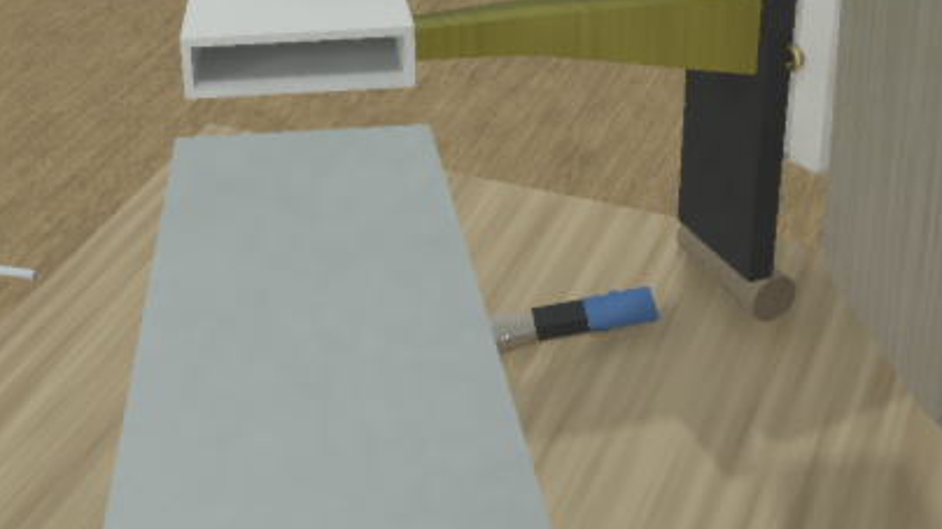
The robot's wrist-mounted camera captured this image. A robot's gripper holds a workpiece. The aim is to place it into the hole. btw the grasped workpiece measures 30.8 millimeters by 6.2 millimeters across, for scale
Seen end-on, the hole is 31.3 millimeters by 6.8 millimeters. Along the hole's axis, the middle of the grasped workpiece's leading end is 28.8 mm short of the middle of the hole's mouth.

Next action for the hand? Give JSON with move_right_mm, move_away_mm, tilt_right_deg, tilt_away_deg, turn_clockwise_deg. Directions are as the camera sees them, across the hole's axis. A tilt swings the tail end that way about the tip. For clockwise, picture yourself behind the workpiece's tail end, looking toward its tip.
{"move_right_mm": 0.0, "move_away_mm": 0.0, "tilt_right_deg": 0, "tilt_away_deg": 0, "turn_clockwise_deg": 0}
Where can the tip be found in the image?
(303, 153)
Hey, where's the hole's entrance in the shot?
(298, 62)
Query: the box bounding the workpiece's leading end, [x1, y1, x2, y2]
[175, 123, 429, 182]
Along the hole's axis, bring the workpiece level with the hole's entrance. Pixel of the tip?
(298, 62)
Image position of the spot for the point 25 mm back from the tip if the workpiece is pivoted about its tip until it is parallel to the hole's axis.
(309, 267)
